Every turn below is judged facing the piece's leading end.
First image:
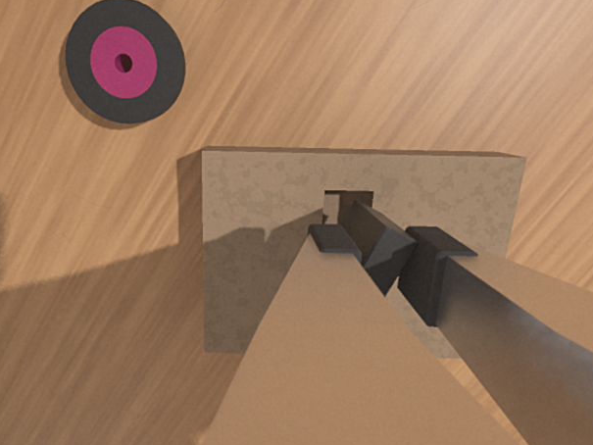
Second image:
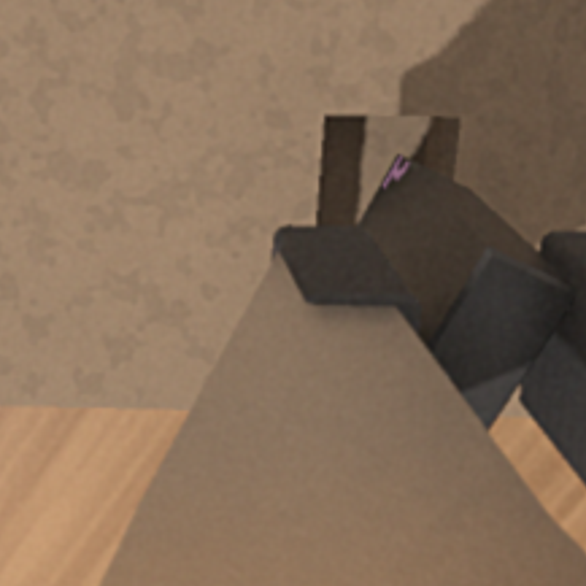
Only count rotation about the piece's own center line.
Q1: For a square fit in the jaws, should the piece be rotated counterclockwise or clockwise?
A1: clockwise
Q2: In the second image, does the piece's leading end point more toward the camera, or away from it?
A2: away
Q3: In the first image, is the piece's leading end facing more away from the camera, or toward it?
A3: away
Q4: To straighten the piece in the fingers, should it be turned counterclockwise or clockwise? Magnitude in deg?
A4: 25 degrees clockwise
